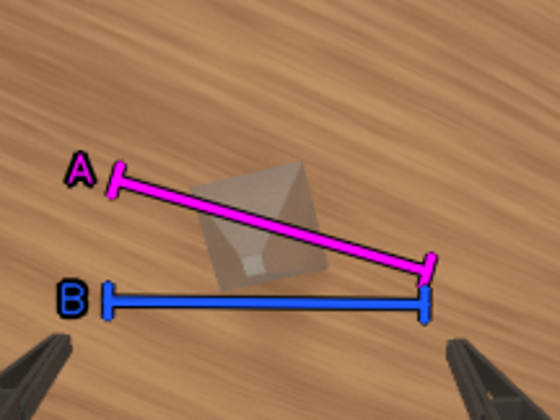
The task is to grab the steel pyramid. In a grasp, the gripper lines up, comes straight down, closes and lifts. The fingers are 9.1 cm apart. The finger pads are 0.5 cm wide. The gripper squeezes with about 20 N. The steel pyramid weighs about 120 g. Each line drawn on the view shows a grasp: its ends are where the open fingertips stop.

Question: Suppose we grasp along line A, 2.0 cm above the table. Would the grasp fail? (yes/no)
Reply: yes
